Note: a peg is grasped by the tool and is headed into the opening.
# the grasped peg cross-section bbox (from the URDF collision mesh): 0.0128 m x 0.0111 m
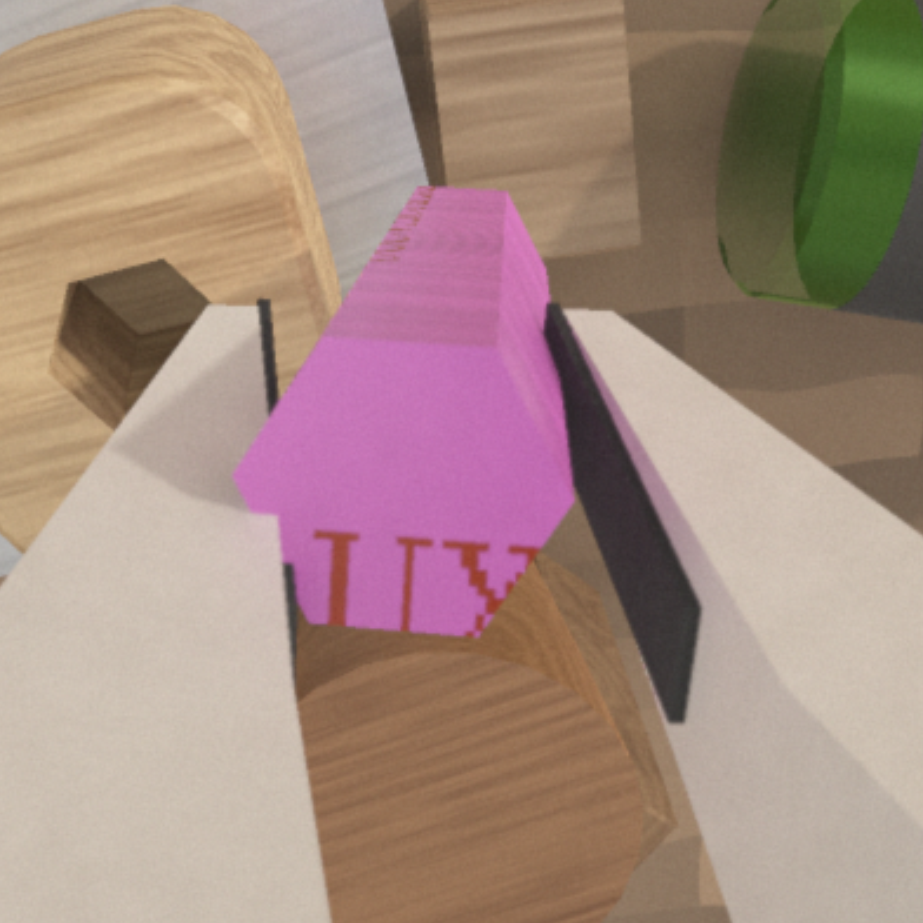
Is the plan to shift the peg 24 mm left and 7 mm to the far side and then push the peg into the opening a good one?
No. Tilt the peg's rear end 7° right and 11° to the far side, pivoting on its tip. Twist it 17° counterclockwise, as seen from its rear end. Then make that move, and push it straight in.

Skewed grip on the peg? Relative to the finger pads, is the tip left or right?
Right
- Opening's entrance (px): [140, 348]
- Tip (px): [457, 264]
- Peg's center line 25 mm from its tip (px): [443, 319]
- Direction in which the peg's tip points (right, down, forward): [0.12, -0.17, 0.98]
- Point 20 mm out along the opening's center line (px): [117, 458]
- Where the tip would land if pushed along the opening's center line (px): [453, 251]
